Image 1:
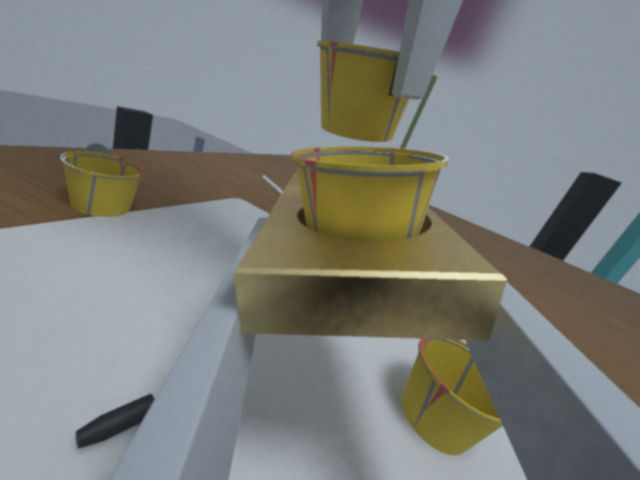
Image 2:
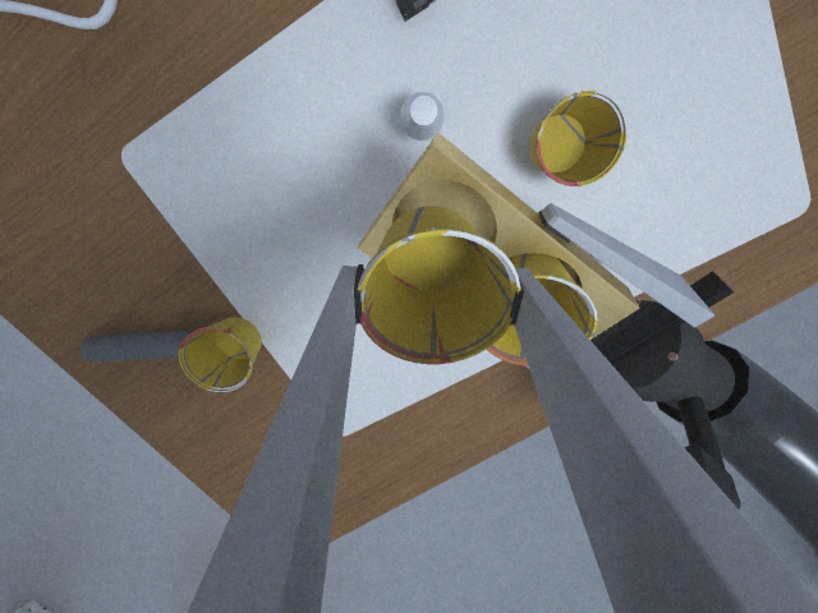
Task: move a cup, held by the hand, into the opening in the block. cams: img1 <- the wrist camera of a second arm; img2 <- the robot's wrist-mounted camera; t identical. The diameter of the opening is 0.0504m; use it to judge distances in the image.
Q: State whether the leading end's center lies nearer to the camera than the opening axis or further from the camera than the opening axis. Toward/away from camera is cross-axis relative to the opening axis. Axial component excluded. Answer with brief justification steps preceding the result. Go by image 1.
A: Image 1: leading end at (356, 131), opening at (351, 183)
Image 2: leading end at (429, 251), opening at (442, 232)
Let g be the gap along the axis, d the offset away from image 1's camera, and s the offset to the right in image 1
s ≈ 1.2 mm
In image 1 it looks 27.9 mm out along the axis: 0.98 g + 0.21 d = 27.9
In image 2 it looks -3.4 mm across the axis (right is positive): -0.86 d + 0.51 s = -3.4
Solving: g = 27.5 mm, d = 4.7 mm
Answer: further

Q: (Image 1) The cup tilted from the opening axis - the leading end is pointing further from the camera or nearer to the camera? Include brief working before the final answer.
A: If it were straight, the cup would be seen about 87° from end-on
It's seen about 79° from end-on
Its tail end leans 87 - 79 = 8° nearer to the camera, so its leading end points further from the camera
Answer: further

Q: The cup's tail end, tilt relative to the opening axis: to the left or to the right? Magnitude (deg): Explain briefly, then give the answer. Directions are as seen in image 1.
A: Leading end at (356, 131)
30 mm back along its center line: (369, 69)
If it were straight, that would be at (360, 69)
The difference has a component of 8.9 px to the right
At about 2.02 px/mm, that's 8.9 / 2.02 = 4.4 mm
Its tail end leans asin(4.4 / 30) = 8° that way, so its leading end points to the left
Answer: right, 8°
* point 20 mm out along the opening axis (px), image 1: (353, 146)
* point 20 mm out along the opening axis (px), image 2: (438, 252)
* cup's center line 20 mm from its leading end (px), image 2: (433, 277)
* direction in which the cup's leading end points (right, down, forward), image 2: [-0.02, -0.56, 0.82]
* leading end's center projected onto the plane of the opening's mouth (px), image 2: (437, 224)
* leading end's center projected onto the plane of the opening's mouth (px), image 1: (353, 181)

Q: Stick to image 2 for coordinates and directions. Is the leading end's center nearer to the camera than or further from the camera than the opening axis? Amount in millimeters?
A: nearer, 3.4 mm

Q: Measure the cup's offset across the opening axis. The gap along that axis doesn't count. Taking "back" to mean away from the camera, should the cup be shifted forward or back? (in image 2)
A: back
